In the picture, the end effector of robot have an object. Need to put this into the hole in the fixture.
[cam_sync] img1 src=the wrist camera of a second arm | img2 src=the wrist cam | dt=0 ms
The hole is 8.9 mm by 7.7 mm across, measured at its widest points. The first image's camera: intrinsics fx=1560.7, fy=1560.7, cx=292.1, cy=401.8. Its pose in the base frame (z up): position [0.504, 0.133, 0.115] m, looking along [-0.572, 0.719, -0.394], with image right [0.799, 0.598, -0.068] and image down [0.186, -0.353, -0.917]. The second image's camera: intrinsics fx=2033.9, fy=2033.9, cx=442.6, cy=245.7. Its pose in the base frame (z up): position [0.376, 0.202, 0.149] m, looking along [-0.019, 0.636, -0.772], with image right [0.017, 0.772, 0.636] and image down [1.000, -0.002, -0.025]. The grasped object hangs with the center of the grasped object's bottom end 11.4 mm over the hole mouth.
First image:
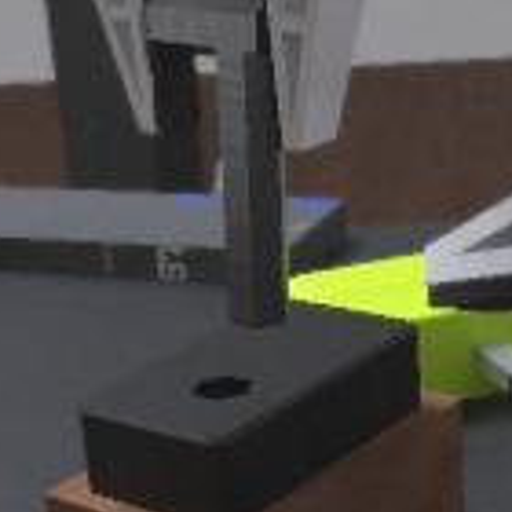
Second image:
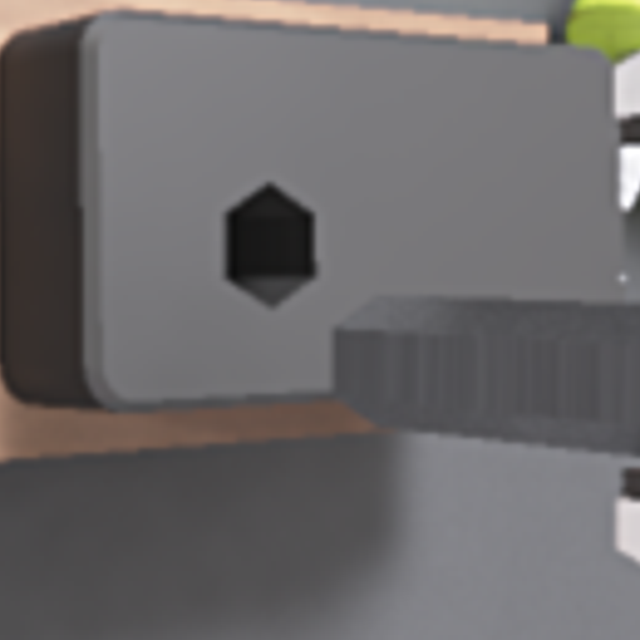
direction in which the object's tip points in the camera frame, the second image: [-0.65, 0.00, 0.76]
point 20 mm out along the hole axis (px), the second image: [456, 237]
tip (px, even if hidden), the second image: [372, 360]
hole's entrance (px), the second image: [270, 245]
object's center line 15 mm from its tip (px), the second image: [532, 372]

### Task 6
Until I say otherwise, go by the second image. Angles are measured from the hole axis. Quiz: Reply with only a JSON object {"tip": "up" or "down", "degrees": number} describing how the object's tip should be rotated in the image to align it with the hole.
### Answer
{"tip": "down", "degrees": 2}

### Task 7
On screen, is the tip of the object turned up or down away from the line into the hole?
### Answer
up
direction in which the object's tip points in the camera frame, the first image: [0.03, 0.92, 0.39]
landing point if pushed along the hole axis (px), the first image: [266, 398]

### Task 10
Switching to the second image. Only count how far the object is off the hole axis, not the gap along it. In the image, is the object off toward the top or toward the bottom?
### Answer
Bottom

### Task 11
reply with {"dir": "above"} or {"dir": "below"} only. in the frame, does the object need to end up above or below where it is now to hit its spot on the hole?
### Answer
{"dir": "above"}

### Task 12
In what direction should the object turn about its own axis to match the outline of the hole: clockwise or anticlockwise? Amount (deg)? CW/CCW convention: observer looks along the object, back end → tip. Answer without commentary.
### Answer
1° anticlockwise
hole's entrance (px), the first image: [222, 388]
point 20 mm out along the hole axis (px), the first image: [209, 248]

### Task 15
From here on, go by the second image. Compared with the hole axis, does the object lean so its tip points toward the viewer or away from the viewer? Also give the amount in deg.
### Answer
1° toward
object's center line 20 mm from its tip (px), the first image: [253, 170]
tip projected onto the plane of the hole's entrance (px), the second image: [272, 357]
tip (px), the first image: [259, 318]

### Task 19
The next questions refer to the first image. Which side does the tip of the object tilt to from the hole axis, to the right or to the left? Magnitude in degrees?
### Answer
2° left
